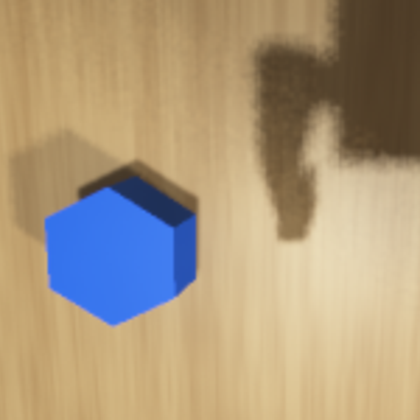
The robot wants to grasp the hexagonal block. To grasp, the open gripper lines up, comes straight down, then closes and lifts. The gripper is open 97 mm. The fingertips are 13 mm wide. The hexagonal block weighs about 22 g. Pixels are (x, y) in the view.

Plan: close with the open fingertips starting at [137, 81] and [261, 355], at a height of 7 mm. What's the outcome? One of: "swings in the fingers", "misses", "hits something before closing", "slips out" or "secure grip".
slips out
